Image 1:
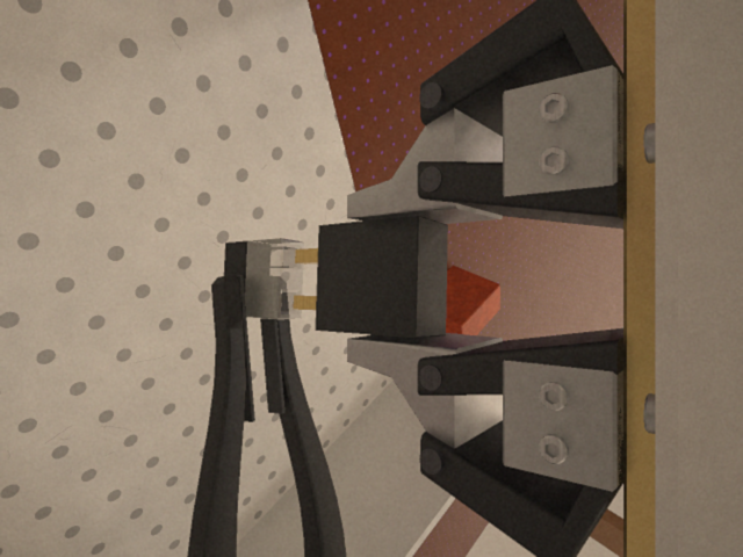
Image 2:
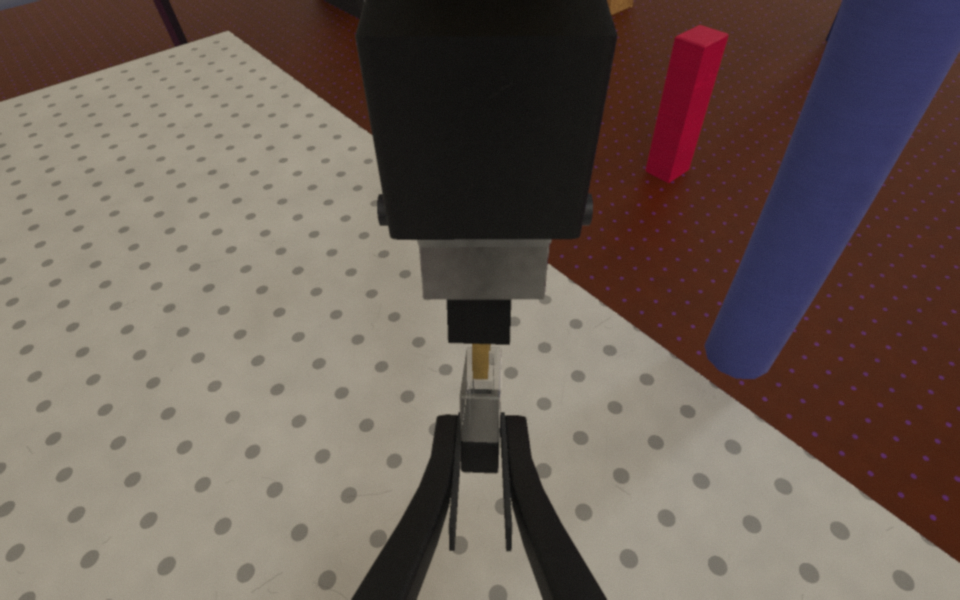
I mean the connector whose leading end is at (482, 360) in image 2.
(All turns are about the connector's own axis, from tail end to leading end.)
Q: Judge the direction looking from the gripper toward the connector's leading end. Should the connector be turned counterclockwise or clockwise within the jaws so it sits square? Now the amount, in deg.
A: counterclockwise, 3 deg
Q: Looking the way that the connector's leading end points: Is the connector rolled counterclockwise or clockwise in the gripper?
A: clockwise
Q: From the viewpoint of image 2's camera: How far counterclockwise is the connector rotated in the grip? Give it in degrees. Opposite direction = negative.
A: -3
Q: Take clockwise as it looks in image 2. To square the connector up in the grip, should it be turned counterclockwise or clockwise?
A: counterclockwise
